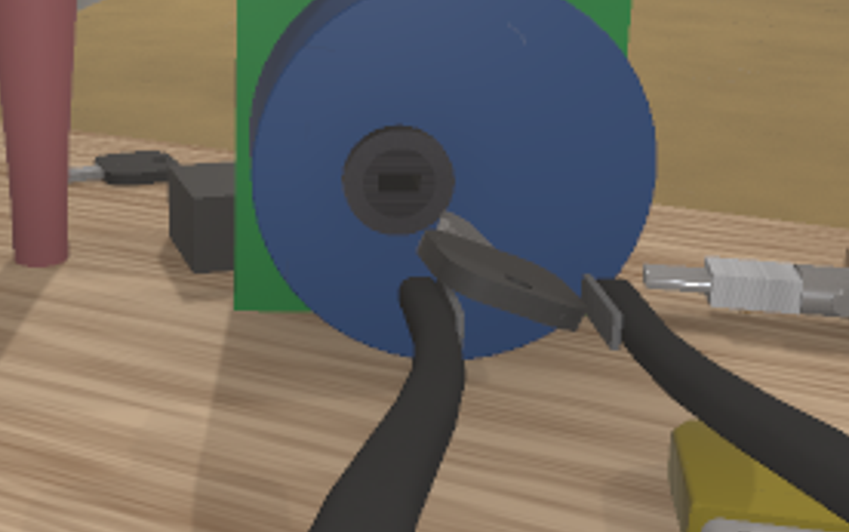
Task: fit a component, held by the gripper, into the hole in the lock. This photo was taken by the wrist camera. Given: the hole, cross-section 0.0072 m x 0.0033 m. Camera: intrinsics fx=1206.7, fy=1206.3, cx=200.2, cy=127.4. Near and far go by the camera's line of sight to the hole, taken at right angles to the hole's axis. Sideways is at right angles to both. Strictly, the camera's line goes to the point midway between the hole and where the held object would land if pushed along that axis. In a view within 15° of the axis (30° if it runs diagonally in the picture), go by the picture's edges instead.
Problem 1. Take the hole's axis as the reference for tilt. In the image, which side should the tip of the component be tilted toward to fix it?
Right
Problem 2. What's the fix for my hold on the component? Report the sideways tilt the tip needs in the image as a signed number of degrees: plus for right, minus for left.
5°
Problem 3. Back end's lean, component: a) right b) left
a
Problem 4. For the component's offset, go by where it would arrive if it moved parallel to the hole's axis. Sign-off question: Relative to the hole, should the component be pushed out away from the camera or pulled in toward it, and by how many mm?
In toward the camera, 8 mm
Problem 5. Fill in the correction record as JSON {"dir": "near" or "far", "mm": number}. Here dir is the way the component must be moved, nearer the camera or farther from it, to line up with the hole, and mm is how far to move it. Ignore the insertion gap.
{"dir": "near", "mm": 8}
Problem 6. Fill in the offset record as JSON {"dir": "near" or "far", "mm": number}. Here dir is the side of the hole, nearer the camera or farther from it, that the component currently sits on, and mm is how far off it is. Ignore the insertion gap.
{"dir": "far", "mm": 8}
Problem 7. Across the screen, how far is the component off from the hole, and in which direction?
4 mm to the right
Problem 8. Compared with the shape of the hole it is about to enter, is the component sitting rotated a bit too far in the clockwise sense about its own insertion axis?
Yes
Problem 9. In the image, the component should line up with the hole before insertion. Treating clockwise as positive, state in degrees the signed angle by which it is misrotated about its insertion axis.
+20°
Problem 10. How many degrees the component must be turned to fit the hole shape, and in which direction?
20° counterclockwise
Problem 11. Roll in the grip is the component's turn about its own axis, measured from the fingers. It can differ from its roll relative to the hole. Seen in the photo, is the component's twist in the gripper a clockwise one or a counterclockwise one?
It's a clockwise twist.
